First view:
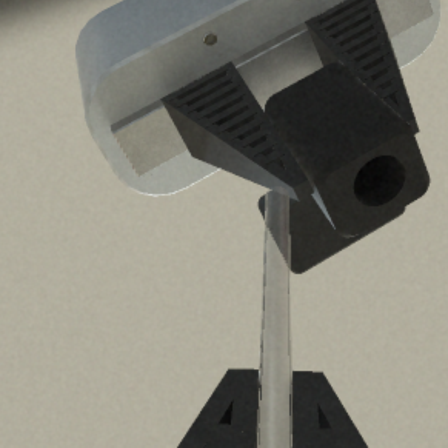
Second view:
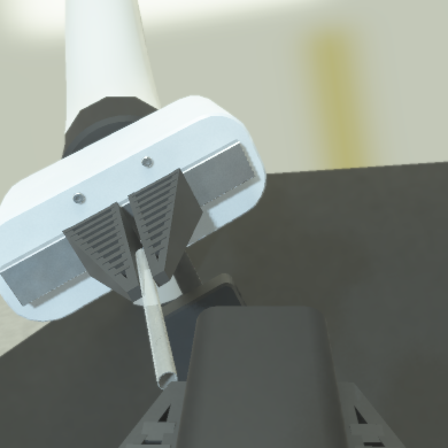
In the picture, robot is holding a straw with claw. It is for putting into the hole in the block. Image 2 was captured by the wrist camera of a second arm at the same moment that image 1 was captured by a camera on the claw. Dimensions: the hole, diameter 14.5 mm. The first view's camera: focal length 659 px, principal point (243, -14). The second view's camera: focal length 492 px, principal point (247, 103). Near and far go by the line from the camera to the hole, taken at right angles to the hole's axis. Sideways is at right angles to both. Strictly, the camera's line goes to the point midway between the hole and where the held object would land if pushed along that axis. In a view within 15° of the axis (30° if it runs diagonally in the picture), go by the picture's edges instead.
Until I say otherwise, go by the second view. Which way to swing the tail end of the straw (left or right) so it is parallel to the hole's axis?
Right

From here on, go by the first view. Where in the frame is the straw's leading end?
(277, 196)

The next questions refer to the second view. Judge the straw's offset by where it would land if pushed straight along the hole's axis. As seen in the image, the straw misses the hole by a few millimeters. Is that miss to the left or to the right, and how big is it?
To the left, 22.5 mm

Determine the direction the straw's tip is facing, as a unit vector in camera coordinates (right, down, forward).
[0.29, 0.16, -0.94]

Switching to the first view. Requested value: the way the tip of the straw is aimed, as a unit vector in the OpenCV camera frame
[0.06, -0.30, 0.95]

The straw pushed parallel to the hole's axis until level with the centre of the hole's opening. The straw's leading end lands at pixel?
(265, 175)

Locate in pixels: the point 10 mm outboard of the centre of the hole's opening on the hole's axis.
(400, 204)

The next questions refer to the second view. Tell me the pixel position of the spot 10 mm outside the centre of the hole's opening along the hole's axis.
(264, 317)

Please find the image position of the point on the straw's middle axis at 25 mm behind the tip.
(156, 323)

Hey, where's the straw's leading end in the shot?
(167, 381)

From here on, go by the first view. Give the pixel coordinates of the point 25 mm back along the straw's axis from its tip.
(276, 277)

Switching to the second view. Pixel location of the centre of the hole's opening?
(265, 348)

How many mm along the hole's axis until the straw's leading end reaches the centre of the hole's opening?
8.3 mm

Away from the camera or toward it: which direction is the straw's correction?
Toward the camera.

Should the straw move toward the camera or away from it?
toward

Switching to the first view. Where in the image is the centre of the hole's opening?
(379, 181)

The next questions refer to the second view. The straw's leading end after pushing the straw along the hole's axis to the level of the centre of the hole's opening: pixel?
(161, 410)

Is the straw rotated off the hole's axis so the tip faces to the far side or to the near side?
Near side

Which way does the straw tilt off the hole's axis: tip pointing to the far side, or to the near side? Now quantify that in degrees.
10° to the near side

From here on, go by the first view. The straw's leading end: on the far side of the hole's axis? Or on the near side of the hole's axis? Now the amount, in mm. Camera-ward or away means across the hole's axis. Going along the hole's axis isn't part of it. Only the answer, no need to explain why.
22.6 mm to the near side

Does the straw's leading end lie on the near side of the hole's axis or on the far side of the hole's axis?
Near side
